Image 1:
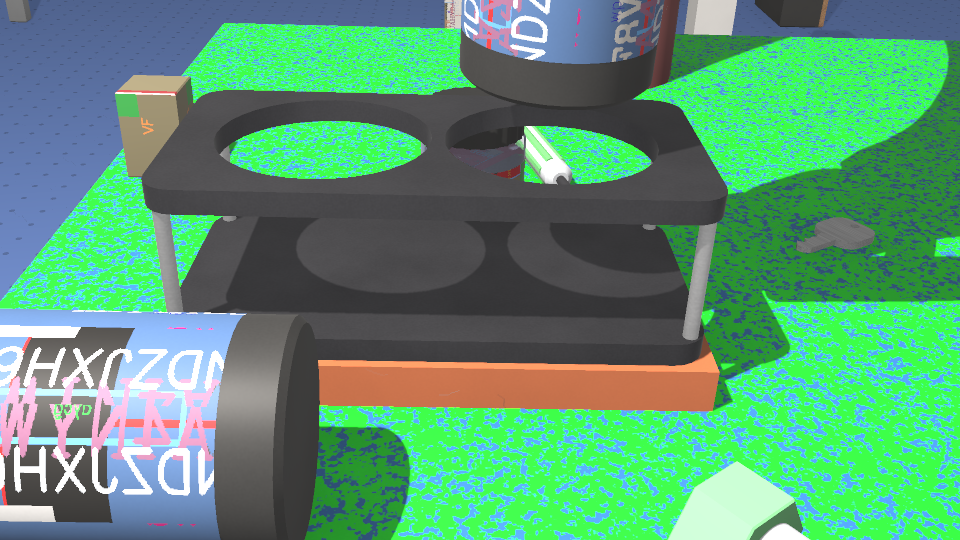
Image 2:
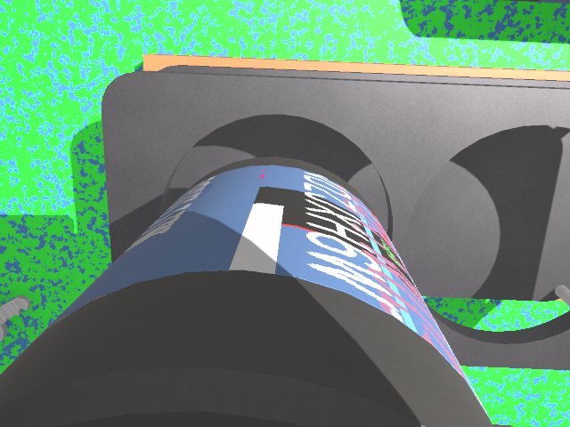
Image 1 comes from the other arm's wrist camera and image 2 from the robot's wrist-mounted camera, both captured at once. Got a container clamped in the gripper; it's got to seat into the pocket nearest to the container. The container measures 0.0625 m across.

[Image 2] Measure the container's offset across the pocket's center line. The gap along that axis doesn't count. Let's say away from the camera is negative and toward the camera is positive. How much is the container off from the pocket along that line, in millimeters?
-3.6 mm
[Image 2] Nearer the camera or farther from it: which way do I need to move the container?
Nearer the camera.
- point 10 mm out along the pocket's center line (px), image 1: (553, 112)
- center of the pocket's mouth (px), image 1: (551, 141)
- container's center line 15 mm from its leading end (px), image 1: (559, 29)
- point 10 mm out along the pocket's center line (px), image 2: (274, 243)
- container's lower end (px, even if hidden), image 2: (272, 271)
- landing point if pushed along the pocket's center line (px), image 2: (275, 243)
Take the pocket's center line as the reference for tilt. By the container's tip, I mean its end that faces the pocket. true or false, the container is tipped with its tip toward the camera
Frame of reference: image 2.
false
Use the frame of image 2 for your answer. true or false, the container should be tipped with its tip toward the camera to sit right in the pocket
true
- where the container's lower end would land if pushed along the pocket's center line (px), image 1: (550, 137)
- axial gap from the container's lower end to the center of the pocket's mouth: 21.5 mm
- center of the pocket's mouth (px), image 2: (275, 232)
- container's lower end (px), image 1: (555, 74)
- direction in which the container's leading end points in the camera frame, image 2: [0.03, -0.26, 0.97]
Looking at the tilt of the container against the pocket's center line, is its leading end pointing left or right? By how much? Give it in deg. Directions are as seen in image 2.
1° right
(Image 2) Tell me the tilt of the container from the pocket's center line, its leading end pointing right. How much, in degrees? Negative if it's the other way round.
1
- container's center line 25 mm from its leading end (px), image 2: (266, 312)
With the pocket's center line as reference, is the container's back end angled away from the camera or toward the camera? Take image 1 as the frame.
toward
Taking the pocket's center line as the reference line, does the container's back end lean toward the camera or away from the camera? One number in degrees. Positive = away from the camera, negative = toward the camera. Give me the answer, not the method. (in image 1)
-3
